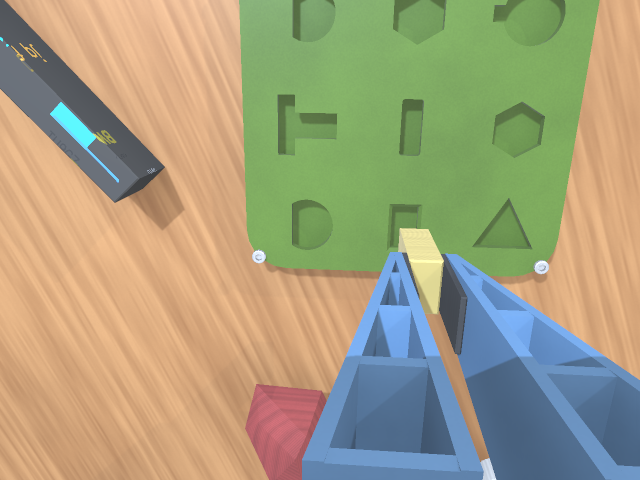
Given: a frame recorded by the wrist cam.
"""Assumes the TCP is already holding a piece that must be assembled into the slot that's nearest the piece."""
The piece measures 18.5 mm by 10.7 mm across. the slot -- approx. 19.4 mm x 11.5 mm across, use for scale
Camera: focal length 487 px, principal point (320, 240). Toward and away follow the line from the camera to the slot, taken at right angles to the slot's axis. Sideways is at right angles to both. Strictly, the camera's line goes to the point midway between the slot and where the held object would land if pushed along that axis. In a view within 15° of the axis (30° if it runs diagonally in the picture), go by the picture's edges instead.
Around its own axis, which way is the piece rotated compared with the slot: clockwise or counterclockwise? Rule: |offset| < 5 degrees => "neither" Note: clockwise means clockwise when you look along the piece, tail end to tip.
neither
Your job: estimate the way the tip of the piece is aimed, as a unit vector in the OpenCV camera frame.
[0.07, -0.31, 0.95]
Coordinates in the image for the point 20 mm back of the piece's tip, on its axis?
(418, 270)
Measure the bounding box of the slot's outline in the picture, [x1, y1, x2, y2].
[390, 207, 418, 249]
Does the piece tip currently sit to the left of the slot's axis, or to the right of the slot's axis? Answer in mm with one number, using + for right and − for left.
0.1
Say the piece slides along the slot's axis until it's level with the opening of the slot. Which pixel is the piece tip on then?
(404, 228)
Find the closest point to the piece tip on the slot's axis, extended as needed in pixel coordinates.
(411, 251)
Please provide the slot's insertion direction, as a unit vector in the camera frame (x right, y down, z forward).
[0.07, -0.31, 0.95]
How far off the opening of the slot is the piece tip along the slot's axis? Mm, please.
31.1 mm
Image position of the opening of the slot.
(404, 228)
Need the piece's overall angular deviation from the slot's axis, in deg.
0
